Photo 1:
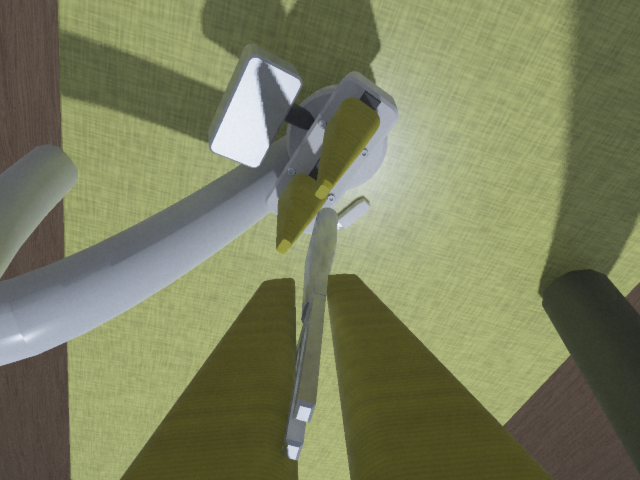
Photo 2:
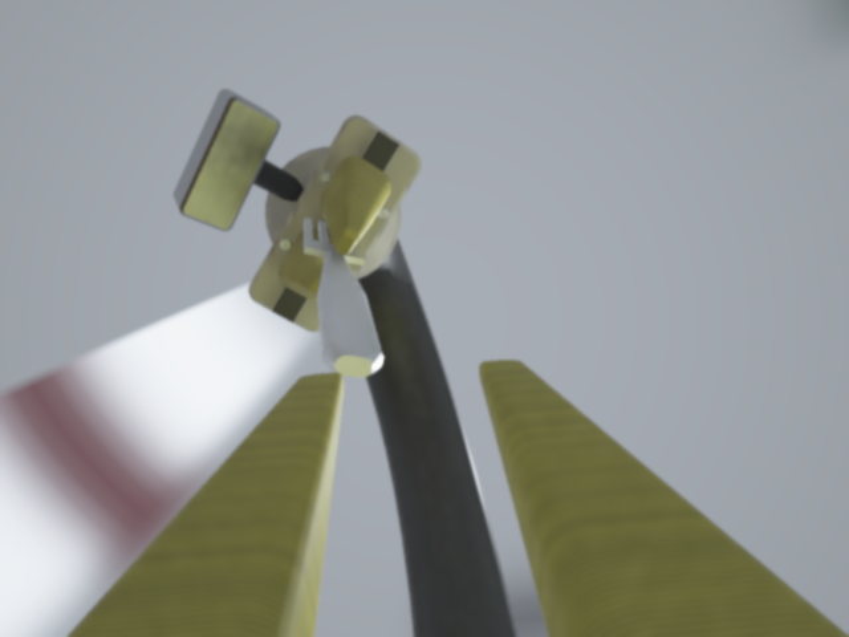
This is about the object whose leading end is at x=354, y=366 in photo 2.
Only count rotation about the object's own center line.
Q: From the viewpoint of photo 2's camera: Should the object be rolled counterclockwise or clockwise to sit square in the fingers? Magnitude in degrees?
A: Clockwise, 18 degrees
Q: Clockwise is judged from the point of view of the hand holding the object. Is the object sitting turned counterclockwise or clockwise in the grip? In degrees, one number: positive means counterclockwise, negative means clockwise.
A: -18
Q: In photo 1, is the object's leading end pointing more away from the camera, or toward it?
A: Away
